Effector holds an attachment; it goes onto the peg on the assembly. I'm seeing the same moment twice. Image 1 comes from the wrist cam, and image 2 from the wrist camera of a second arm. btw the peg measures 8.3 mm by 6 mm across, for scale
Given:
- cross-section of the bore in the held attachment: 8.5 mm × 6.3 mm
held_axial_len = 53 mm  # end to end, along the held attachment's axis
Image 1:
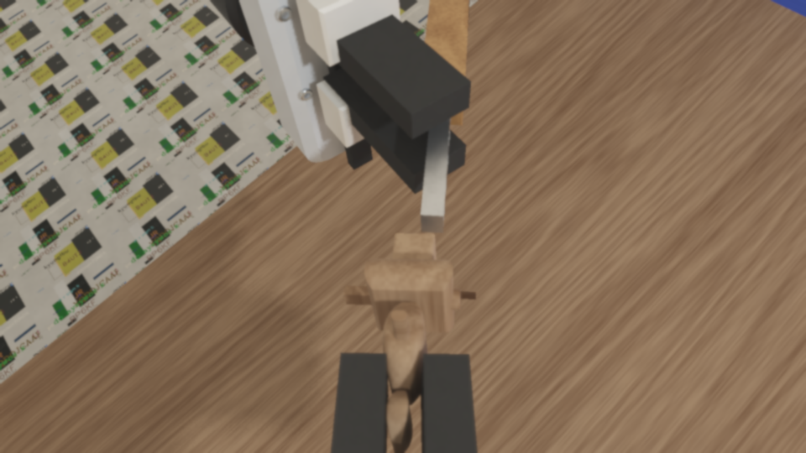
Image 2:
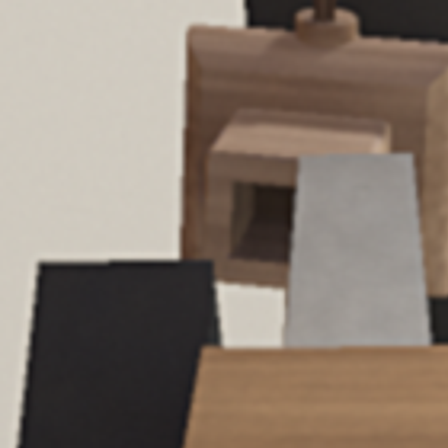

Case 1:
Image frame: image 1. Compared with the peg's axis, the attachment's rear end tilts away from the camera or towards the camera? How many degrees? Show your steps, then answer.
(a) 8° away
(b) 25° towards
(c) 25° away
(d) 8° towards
If it were straight, the attachment would be seen about 59° from end-on
It's seen about 51° from end-on
Its rear end leans 59 - 51 = 8° towards the camera, so its leading end points away from the camera
Final answer: d
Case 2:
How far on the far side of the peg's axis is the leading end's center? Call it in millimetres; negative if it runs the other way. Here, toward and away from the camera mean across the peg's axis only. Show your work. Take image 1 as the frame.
Image 1: leading end at (416, 248), peg at (432, 224)
Image 2: leading end at (285, 225), peg at (356, 193)
Let g be the gap along the axis, d the offset away from image 1's camera, and s the offset to the right in image 1
s ≈ -3.7 mm
In image 1 it looks 6.9 mm out along the axis: 0.84 g + 0.55 d + 0.01 s = 6.9
In image 2 it looks -5.5 mm across the axis (right is positive): -1.0 d - 0.06 s = -5.5
Solving: g = 4.5 mm, d = 5.7 mm
Final answer: 5.7
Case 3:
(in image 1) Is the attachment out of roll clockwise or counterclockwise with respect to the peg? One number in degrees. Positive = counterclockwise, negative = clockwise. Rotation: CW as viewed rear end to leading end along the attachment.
3
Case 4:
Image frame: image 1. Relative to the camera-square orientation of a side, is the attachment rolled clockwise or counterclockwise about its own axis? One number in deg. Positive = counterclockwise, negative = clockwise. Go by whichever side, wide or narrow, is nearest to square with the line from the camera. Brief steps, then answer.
Across its leading end, its midline runs from (396, 248) to (435, 248)
Square to the camera, that would run from (396, 246) to (435, 250)
So it's rolled about 7° counterclockwise
Final answer: 7
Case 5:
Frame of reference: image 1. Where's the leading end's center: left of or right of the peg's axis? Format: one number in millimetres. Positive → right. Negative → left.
-3.7
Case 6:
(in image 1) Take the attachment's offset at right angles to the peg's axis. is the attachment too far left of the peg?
yes
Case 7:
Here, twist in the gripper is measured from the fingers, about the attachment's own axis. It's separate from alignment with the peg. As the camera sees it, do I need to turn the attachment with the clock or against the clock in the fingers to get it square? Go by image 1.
with
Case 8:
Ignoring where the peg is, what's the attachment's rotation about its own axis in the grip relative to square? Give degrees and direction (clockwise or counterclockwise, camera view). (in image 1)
5° counterclockwise
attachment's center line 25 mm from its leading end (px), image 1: (408, 327)
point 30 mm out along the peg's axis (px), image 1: (423, 329)
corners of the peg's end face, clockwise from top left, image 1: (420, 214), (443, 216), (443, 233), (421, 231)
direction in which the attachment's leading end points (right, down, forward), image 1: [0.09, -0.74, 0.66]
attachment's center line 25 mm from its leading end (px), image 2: (336, 125)
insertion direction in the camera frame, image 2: [0.00, 0.12, -0.99]
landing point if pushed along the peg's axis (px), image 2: (283, 246)
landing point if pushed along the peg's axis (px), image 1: (417, 234)
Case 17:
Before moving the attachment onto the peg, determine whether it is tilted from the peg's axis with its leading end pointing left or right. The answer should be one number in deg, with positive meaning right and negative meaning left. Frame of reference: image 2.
-9
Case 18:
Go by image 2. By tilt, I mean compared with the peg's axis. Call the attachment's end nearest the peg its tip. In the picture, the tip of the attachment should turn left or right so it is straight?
right
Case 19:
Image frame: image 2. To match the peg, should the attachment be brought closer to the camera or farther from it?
Closer
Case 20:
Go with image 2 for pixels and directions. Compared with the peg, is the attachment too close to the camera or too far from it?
Too far
